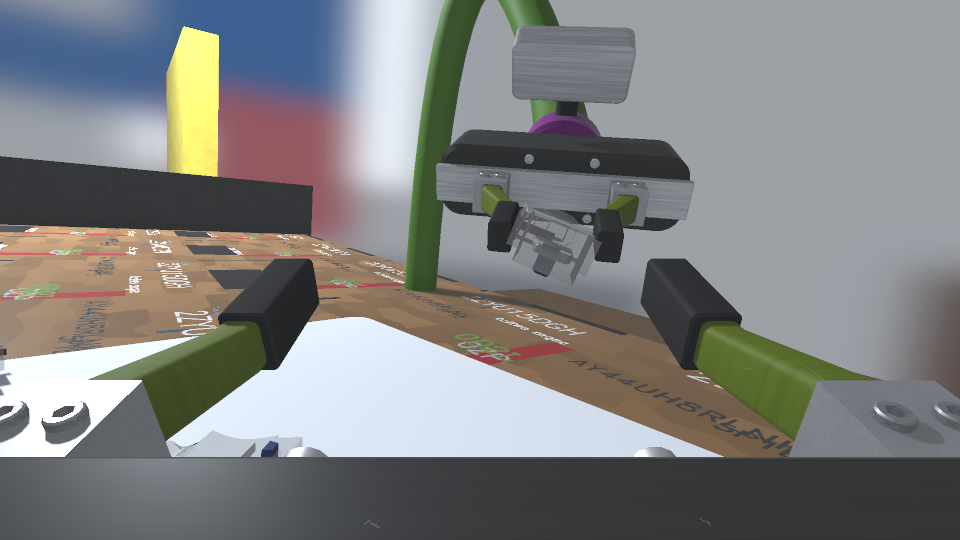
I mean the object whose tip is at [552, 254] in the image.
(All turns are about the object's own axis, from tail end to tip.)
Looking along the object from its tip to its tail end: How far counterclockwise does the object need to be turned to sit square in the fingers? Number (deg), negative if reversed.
18

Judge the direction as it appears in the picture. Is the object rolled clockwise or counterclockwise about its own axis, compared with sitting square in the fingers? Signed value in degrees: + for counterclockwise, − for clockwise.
-18
